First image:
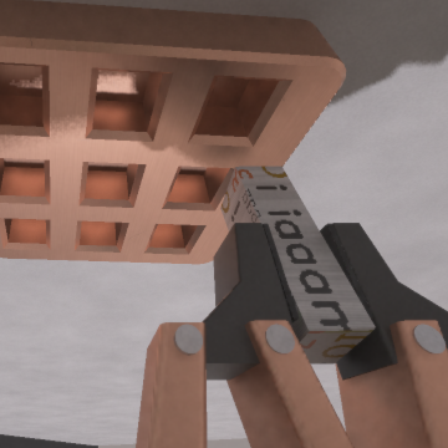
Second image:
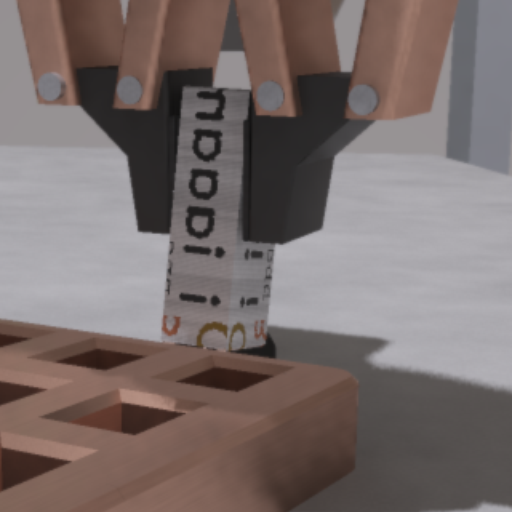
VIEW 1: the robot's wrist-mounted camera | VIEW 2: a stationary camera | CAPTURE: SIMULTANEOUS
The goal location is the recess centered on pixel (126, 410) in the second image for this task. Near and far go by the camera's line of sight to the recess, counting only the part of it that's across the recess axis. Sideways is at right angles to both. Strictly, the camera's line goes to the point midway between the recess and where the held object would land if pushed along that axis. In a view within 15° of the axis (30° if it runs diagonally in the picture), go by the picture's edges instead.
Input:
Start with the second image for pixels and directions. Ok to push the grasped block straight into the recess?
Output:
No. Tilt the grasped block's back end 4 deg to the left and 6 deg toward the viewer, pivoting on its tip. Twist it 4 deg clockwise, as seen from its back end. Shift the grasped block 14.4 mm to the left and 8.4 mm toward the viewer. Then guide it straight in.
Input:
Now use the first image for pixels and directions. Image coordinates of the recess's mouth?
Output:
(198, 190)
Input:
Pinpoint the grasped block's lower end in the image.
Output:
(249, 187)
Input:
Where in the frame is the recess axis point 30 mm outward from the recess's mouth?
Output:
(219, 282)
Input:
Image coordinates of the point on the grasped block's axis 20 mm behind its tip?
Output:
(277, 249)
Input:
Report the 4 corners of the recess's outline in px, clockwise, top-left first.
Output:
(183, 170), (232, 172), (211, 207), (167, 206)
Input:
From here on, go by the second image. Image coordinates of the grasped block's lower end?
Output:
(214, 344)
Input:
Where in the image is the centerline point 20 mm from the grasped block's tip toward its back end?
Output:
(225, 226)
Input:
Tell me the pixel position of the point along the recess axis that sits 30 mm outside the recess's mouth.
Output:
(127, 227)
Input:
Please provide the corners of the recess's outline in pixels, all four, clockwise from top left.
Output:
(54, 416), (121, 391), (195, 404), (131, 430)
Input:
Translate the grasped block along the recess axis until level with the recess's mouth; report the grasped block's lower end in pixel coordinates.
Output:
(213, 398)
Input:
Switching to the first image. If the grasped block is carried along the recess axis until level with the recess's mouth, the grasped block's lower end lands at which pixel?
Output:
(240, 160)
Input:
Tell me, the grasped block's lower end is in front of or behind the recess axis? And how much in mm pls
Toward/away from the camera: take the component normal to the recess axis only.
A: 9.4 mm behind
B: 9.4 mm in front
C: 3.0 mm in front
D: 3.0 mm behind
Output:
B
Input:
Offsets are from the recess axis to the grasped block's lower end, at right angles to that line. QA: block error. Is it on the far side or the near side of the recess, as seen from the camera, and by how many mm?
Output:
Near side, 9.4 mm
